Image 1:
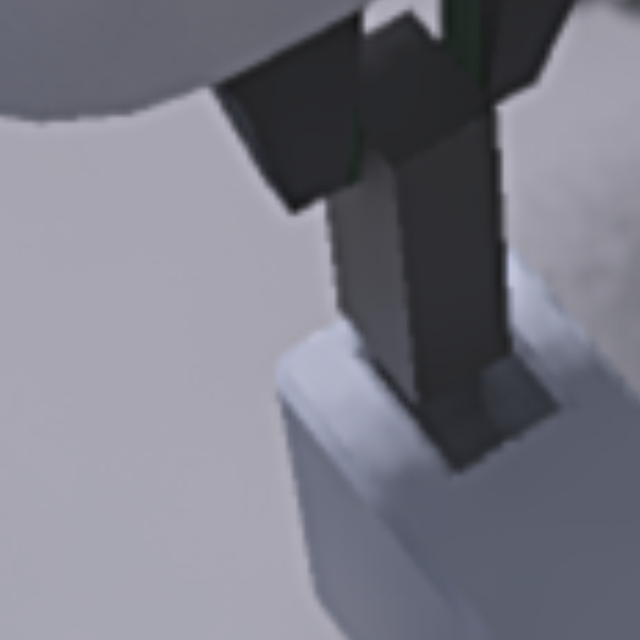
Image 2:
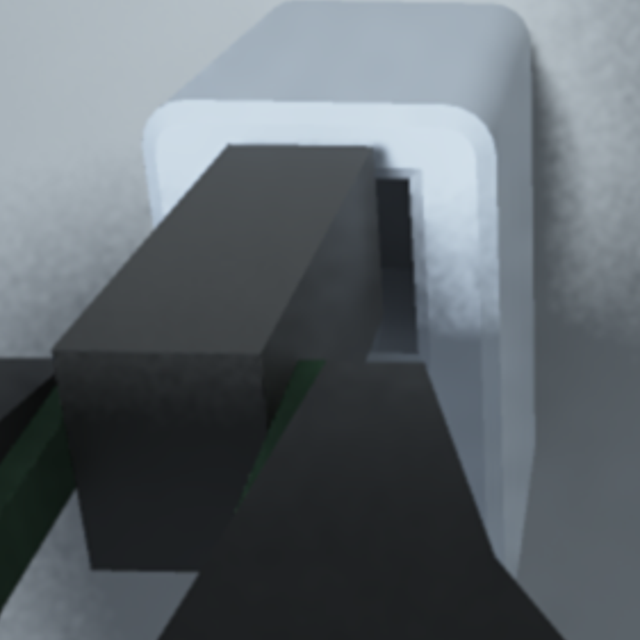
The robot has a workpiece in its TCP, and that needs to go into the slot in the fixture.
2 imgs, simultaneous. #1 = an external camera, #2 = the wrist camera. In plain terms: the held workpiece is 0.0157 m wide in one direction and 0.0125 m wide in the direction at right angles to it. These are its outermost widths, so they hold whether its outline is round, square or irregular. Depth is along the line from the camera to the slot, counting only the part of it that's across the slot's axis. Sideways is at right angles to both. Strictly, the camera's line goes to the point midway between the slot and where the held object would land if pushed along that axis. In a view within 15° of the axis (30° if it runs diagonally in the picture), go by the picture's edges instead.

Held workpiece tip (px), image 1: (425, 332)
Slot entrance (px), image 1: (464, 378)
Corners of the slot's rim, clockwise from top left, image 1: (366, 356), (474, 294), (562, 402), (454, 466)
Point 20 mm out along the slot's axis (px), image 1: (453, 274)
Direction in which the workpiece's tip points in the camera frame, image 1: [-0.02, 0.48, 0.88]
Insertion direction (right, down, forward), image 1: [-0.01, 0.48, 0.88]
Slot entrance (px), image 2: (335, 272)
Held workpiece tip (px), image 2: (308, 230)
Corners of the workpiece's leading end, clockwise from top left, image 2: (228, 143), (373, 145), (383, 313), (246, 311)
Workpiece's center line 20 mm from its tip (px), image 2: (257, 319)
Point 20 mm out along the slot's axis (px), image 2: (288, 362)
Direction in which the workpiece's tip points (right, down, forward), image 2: [0.01, -0.46, 0.89]
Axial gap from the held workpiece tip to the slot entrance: 3.8 mm
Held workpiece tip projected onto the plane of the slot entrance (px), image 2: (316, 216)
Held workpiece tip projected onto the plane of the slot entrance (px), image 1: (427, 351)

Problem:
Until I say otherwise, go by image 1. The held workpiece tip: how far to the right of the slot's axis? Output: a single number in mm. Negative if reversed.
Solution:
-3.7

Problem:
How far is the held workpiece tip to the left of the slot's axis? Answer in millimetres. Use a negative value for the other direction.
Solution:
3.7

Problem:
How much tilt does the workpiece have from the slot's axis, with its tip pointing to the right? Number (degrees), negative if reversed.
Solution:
-1

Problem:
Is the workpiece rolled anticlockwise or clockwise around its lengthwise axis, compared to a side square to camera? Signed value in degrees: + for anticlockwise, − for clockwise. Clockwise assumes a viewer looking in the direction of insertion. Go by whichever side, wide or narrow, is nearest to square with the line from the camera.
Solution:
29

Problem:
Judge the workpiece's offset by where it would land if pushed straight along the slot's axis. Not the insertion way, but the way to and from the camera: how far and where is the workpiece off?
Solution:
4.1 mm too far from the camera

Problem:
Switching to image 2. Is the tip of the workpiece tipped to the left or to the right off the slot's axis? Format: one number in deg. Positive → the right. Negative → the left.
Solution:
-1

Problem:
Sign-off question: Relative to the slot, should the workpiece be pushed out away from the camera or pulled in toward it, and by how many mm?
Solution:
Out away from the camera, 3.9 mm

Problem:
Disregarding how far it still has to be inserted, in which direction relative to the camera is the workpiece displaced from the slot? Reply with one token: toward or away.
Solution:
toward
